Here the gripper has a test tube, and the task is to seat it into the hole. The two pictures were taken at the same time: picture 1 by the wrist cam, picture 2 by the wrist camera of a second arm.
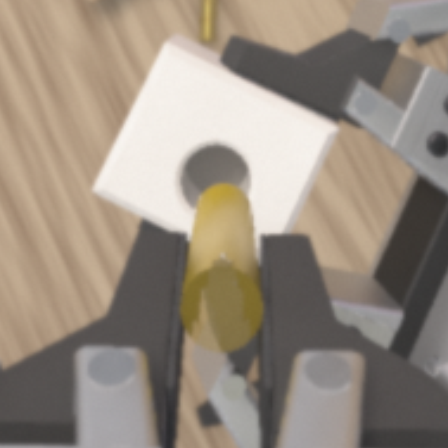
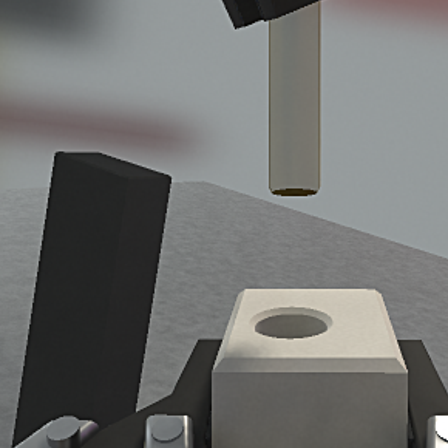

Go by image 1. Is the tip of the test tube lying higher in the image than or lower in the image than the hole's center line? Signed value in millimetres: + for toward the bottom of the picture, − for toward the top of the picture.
0.1
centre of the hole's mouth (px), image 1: [215, 182]
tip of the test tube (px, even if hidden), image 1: [223, 211]
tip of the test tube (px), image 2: [294, 192]
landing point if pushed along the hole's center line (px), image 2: [294, 325]
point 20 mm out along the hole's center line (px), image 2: [291, 207]
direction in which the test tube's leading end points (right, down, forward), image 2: [0.00, 1.00, 0.04]
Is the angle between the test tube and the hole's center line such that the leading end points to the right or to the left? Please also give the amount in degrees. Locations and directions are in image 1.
0 degrees
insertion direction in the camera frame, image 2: [0.00, 1.00, 0.04]
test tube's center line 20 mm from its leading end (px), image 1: [223, 245]
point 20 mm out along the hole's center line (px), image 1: [214, 207]
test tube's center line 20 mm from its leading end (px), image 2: [294, 74]
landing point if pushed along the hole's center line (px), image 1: [224, 182]
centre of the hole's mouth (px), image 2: [291, 321]
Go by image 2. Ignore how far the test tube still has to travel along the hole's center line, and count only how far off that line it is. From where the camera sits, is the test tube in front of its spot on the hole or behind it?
in front
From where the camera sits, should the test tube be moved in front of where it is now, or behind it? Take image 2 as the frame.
behind
